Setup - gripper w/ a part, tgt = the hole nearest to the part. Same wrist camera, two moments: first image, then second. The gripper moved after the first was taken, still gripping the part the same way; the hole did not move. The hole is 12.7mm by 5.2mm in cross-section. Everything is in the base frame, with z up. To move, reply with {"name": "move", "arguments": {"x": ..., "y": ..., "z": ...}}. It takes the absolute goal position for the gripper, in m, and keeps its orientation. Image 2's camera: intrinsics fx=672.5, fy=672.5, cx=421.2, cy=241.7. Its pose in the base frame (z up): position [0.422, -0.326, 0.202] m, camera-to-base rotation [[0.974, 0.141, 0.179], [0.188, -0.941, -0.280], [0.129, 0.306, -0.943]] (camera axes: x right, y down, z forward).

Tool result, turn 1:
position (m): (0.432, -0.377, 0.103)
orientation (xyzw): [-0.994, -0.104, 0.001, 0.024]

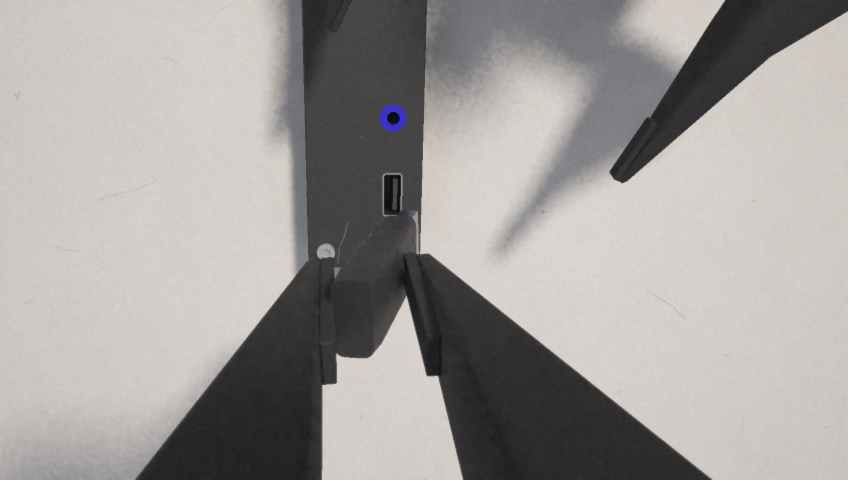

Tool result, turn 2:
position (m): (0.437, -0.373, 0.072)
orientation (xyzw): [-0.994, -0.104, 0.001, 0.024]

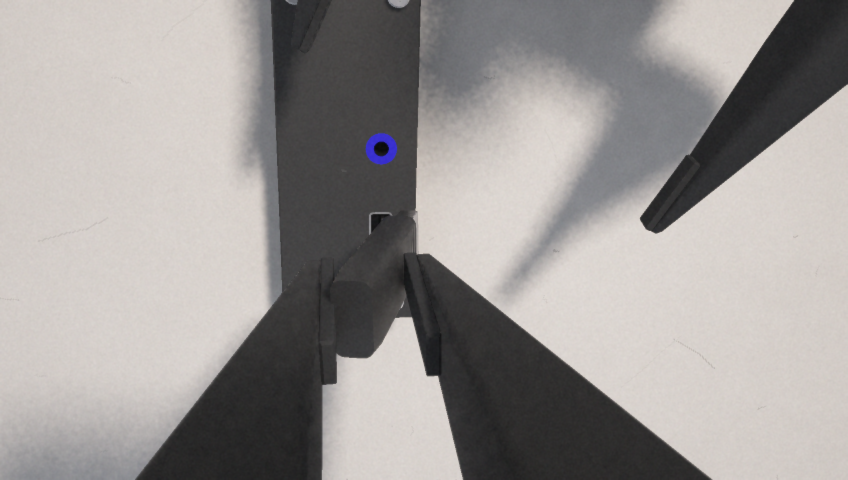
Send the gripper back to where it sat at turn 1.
{"name": "move", "arguments": {"x": 0.432, "y": -0.377, "z": 0.103}}

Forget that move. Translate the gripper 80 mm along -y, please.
{"name": "move", "arguments": {"x": 0.437, "y": -0.453, "z": 0.072}}
